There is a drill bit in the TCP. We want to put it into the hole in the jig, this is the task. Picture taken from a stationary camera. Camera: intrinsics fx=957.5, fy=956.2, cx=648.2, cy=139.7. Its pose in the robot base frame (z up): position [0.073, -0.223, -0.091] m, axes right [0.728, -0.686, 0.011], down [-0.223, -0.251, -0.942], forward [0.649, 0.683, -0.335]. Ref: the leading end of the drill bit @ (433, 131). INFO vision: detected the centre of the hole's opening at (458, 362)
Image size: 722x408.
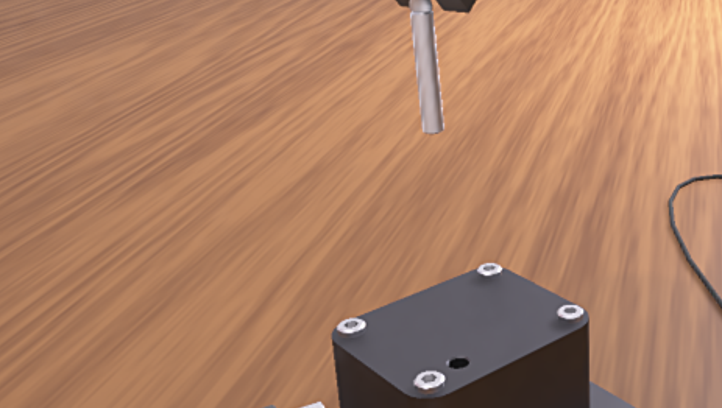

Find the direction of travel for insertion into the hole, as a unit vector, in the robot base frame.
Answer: [0.00, 0.00, -1.00]
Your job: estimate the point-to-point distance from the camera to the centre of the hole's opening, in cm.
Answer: 23.5 cm
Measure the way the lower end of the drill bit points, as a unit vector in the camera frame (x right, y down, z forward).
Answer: [0.02, 0.95, 0.32]
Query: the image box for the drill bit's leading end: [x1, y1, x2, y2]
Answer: [424, 129, 442, 134]
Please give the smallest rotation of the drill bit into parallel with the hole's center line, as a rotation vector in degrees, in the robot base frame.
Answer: [2, 1, 0]
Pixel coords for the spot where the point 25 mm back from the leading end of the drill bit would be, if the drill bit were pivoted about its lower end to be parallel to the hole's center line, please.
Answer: (425, 14)
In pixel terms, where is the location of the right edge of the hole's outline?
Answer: (469, 360)
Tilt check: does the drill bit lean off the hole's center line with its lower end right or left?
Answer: right
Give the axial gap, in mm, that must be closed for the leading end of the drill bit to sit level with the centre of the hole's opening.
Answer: 58.8 mm
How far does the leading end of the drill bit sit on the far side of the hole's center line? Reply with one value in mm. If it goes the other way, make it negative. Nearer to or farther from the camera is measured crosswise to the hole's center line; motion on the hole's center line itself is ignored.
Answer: -3.8
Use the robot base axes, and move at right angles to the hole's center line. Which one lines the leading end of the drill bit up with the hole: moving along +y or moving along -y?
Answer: +y
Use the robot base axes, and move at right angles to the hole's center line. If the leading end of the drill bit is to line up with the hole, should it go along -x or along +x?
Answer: +x
